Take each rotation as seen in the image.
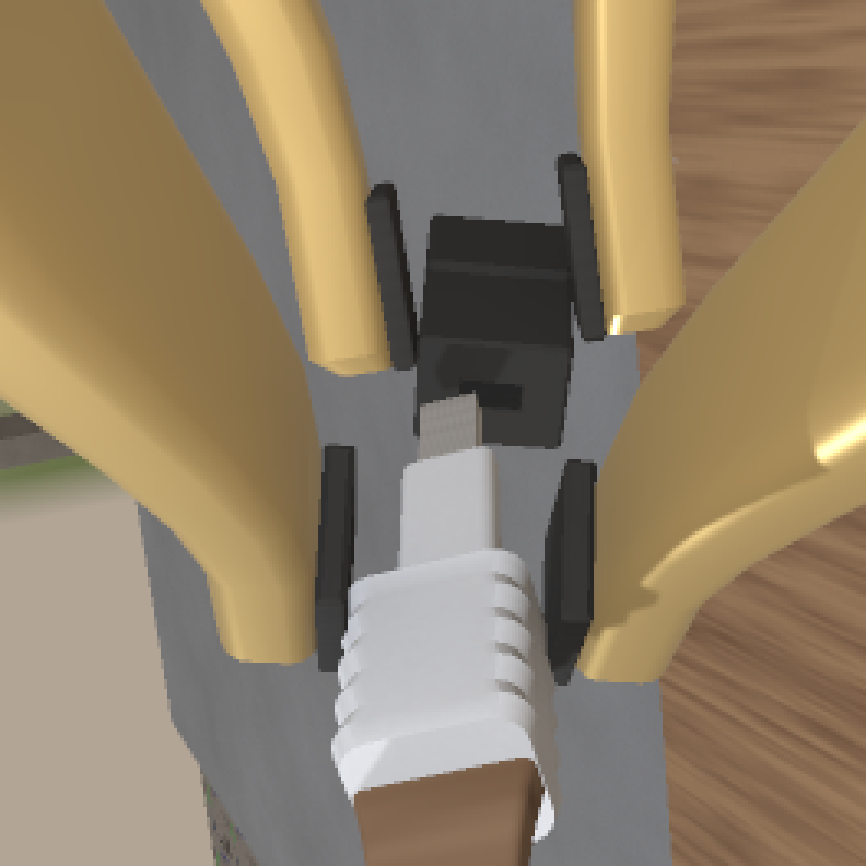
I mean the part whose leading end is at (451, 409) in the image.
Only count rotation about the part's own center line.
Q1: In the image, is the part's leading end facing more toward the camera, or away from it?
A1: Away
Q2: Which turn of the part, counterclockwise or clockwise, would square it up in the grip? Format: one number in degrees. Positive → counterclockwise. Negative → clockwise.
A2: -19
